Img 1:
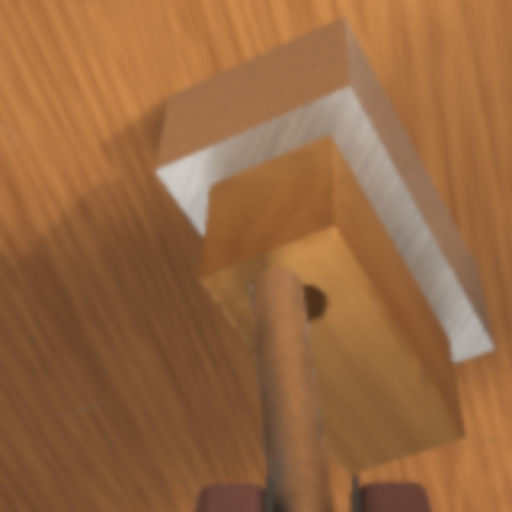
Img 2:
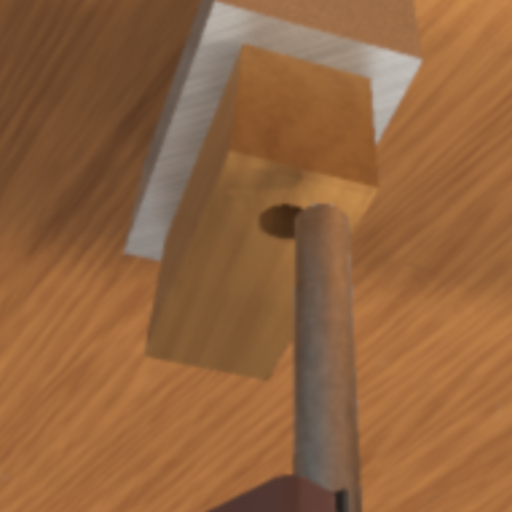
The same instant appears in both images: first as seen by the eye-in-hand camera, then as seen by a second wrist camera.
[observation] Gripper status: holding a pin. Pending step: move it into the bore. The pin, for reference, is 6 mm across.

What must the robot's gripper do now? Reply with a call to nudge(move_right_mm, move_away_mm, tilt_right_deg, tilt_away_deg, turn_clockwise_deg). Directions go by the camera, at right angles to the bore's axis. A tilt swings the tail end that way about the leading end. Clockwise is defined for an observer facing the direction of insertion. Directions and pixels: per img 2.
nudge(-4.1, 8.5, -1, -7, 0)
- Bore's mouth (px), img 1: (302, 304)
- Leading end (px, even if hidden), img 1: (275, 281)
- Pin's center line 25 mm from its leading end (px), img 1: (296, 465)
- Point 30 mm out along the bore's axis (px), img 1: (304, 506)
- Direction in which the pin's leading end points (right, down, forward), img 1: [-0.09, -0.67, 0.74]
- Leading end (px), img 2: (321, 215)
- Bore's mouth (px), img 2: (285, 223)
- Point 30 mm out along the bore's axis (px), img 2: (274, 483)
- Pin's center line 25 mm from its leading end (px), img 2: (326, 459)
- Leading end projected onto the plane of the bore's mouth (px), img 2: (321, 175)
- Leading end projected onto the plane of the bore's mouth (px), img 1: (276, 249)
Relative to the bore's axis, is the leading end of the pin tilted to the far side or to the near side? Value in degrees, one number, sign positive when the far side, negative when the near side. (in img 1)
-4
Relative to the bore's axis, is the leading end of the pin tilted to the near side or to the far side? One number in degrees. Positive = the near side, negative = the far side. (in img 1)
+4
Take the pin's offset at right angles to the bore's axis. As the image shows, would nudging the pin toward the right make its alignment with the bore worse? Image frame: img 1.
No
